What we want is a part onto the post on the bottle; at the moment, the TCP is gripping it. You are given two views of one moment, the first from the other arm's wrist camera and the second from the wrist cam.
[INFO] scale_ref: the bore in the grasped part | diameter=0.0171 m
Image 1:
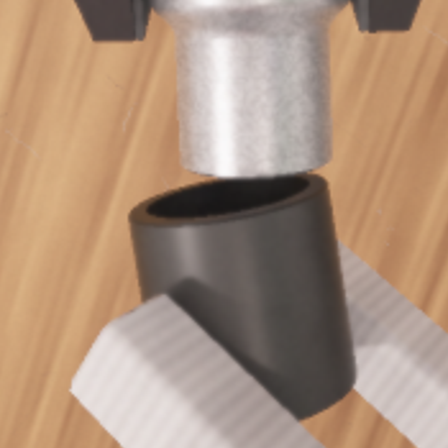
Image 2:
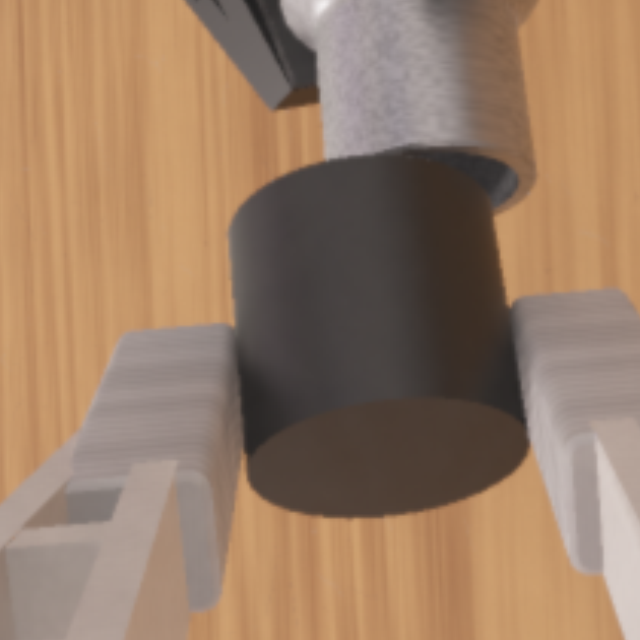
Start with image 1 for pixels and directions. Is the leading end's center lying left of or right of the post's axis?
Left
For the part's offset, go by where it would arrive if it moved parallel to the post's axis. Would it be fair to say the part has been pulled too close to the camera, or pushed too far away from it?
pulled
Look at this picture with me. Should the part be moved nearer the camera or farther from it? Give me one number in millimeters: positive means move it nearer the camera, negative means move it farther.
-5.1 mm
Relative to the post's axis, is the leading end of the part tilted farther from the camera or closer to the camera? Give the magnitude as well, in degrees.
2 deg farther
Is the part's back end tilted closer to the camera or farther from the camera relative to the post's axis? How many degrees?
2 deg closer
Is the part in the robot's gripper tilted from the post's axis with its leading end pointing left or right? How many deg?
7 deg left
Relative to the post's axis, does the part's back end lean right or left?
Right
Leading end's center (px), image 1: (228, 195)
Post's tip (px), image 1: (257, 161)
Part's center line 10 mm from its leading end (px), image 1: (243, 289)
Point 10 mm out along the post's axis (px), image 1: (260, 251)
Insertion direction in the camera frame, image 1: [-0.03, -1.00, -0.07]
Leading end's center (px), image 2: (360, 225)
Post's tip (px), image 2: (433, 190)
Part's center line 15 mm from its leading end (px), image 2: (381, 396)
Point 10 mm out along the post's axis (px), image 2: (446, 307)
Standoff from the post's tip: 0.0023 m
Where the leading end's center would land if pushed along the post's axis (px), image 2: (358, 198)
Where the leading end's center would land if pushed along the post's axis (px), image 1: (227, 173)
